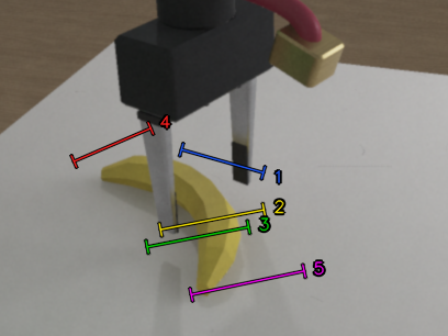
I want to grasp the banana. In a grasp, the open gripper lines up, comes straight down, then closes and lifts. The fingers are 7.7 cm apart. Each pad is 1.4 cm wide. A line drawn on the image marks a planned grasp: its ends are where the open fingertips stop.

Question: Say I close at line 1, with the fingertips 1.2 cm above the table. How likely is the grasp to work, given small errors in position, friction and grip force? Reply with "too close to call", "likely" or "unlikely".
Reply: unlikely
